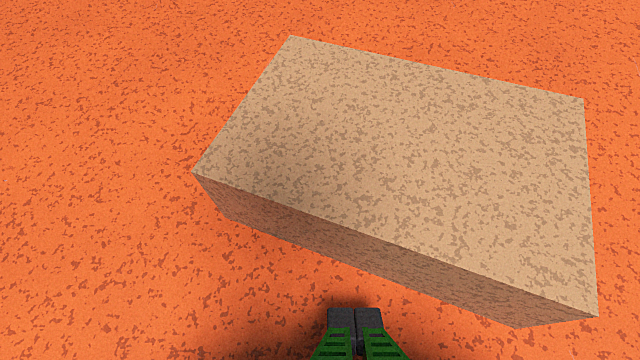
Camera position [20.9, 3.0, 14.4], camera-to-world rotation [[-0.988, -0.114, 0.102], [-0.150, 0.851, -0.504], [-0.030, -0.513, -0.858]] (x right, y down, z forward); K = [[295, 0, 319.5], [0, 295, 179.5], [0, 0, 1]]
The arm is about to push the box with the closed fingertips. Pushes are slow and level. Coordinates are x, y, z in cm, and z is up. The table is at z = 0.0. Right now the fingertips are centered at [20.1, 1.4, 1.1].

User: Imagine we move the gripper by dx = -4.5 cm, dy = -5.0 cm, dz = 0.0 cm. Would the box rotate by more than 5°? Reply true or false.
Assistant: true

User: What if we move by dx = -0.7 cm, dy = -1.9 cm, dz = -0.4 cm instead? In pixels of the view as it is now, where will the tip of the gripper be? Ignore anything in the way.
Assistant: [372, 272]

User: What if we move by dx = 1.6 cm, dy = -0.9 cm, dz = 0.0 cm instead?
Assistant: [318, 286]
